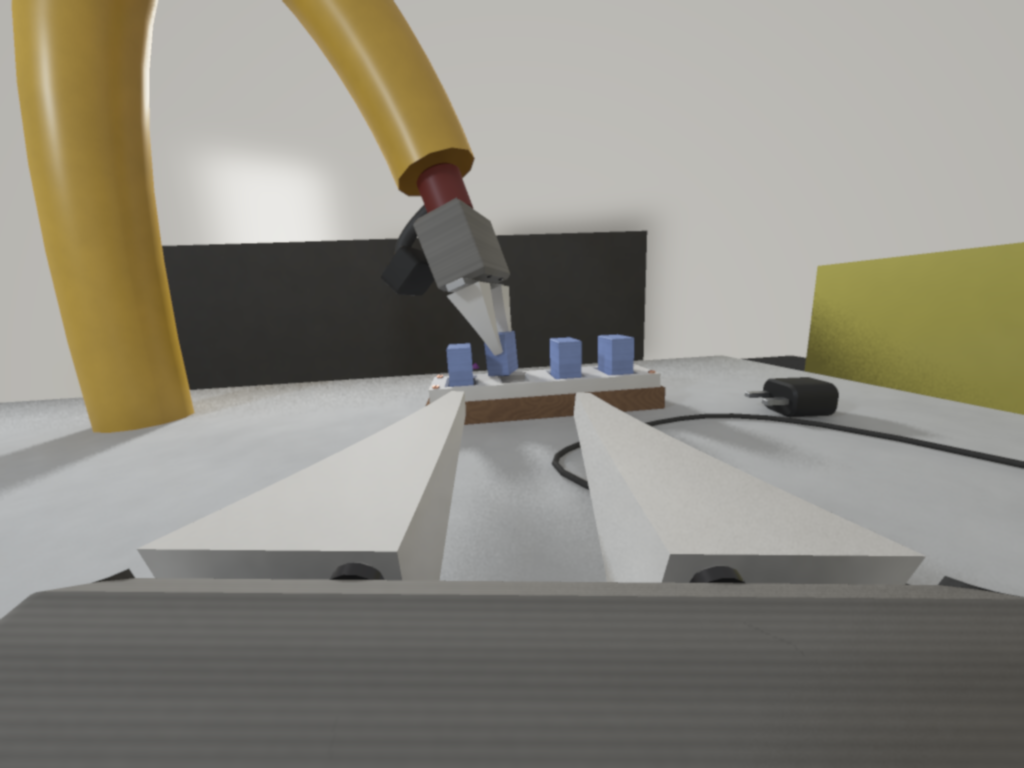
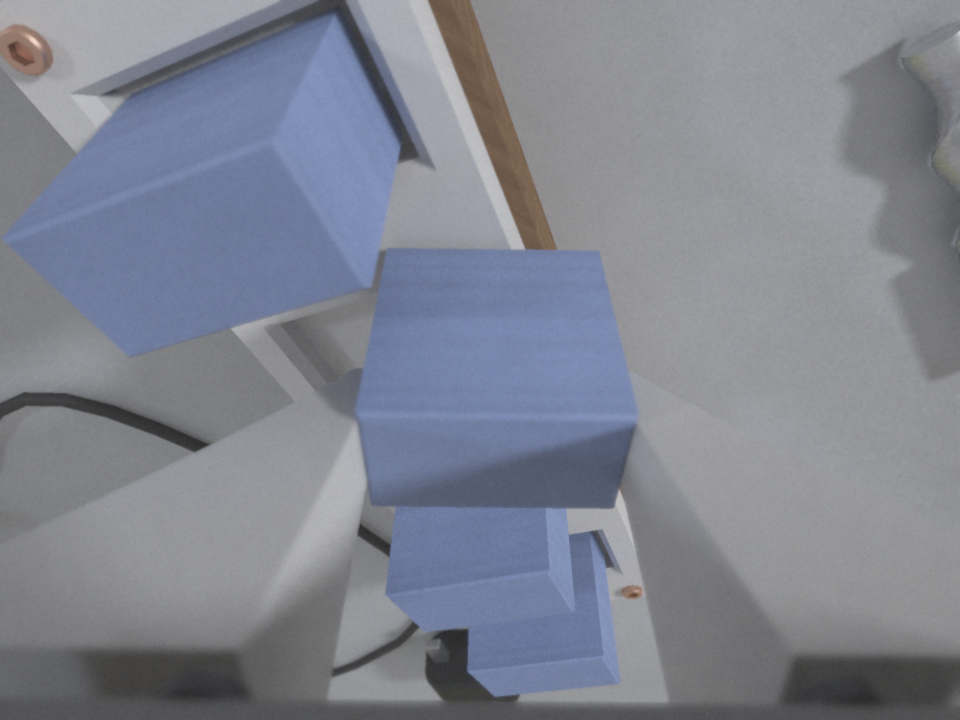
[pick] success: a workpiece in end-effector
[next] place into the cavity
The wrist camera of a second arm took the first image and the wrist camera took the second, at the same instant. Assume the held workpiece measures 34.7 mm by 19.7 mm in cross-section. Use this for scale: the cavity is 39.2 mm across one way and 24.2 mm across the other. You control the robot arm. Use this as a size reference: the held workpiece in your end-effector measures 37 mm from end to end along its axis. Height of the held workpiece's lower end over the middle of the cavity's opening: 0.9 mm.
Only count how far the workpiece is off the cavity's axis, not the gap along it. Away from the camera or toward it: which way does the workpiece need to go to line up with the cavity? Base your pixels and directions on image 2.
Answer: away
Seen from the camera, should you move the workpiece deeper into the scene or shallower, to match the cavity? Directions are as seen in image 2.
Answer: Deeper
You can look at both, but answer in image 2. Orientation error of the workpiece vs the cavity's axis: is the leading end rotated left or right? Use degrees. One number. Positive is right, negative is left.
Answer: 0
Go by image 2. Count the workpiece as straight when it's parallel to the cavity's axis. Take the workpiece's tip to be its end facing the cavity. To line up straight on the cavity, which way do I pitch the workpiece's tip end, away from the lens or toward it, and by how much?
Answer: Toward the lens, 3°
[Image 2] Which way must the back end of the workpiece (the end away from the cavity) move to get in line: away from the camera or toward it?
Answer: Away from the camera
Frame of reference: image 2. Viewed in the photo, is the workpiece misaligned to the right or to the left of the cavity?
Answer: Right
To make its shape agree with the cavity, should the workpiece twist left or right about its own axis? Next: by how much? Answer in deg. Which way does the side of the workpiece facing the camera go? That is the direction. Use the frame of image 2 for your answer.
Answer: 21° left
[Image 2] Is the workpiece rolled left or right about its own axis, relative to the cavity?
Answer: Right
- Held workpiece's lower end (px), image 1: (503,372)
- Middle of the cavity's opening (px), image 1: (514,377)
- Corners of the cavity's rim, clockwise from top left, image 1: (499,374), (524,372), (531,380), (502,382)
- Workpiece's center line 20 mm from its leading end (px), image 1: (501,351)
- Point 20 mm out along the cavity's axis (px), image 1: (513,355)
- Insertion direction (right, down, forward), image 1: [0.05, 0.98, 0.21]
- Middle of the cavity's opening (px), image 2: (399,349)
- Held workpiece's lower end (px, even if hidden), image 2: (491,295)
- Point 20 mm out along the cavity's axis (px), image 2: (387,432)
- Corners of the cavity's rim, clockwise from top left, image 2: (276,331), (472,275), (516,366), (340,409)
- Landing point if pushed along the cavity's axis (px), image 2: (491,292)
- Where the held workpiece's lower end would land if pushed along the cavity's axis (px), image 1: (503,373)
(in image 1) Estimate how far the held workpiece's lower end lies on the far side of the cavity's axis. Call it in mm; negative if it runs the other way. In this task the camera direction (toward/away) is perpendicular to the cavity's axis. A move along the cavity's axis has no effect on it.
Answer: 20.6
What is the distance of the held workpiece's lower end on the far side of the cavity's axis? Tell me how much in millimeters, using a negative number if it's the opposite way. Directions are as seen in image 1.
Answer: 20.6
